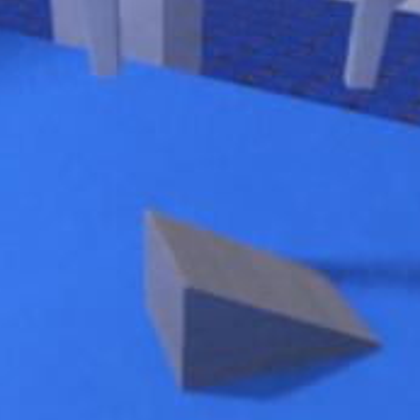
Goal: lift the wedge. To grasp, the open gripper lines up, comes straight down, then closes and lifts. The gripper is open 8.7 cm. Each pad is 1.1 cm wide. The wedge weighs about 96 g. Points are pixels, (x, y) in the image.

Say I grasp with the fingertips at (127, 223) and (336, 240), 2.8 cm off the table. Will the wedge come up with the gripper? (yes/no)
no
